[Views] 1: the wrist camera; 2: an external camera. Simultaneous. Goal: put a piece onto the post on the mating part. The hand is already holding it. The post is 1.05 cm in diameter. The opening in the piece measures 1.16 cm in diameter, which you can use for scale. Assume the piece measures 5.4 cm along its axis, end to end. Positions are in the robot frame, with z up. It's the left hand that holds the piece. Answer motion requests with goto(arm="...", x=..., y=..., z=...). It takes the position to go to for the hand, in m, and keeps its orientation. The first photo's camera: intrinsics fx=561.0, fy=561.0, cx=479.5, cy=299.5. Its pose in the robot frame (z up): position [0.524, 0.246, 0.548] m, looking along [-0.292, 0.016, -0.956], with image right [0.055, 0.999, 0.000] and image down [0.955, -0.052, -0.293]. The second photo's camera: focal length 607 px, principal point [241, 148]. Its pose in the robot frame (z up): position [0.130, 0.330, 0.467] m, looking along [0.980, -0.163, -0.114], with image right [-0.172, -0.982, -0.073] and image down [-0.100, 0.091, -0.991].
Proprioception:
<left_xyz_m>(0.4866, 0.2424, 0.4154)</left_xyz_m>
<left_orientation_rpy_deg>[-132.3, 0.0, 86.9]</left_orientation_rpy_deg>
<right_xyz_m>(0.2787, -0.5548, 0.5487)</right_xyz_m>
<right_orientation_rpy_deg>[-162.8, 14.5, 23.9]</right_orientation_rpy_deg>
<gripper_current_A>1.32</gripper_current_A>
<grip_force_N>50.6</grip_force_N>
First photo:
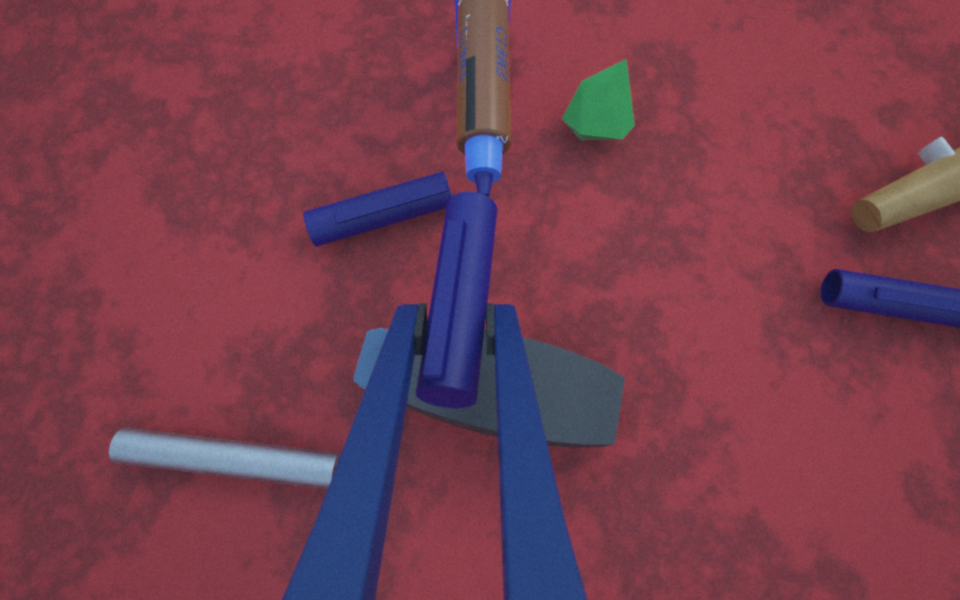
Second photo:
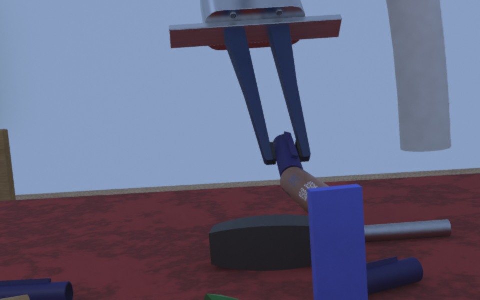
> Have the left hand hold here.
goto(arm="left", x=0.4866, y=0.2424, z=0.4154)

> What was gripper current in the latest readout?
1.32 A
